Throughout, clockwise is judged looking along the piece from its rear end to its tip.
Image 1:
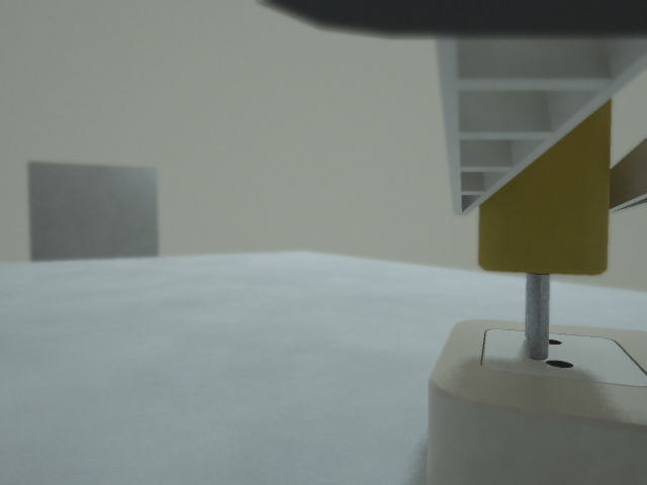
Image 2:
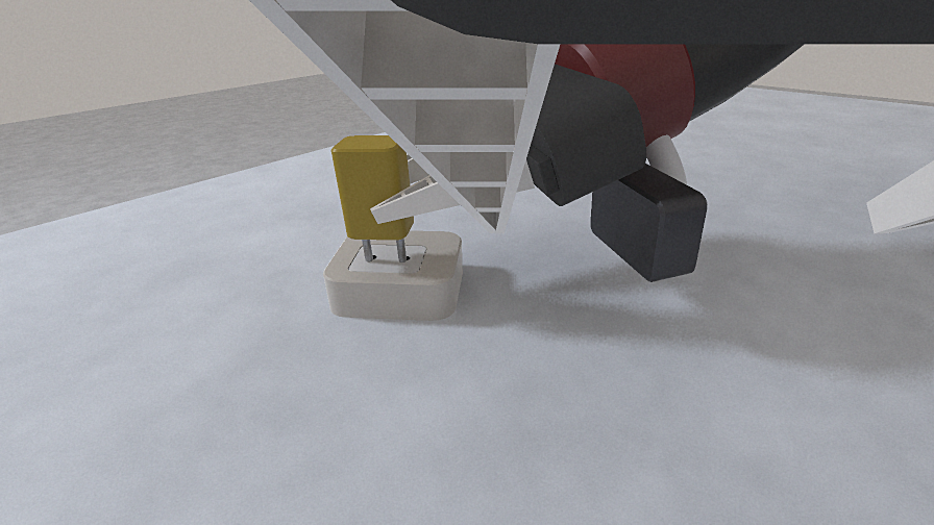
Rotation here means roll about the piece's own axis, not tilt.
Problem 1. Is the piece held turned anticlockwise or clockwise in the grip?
Clockwise
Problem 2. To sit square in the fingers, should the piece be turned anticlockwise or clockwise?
Anticlockwise
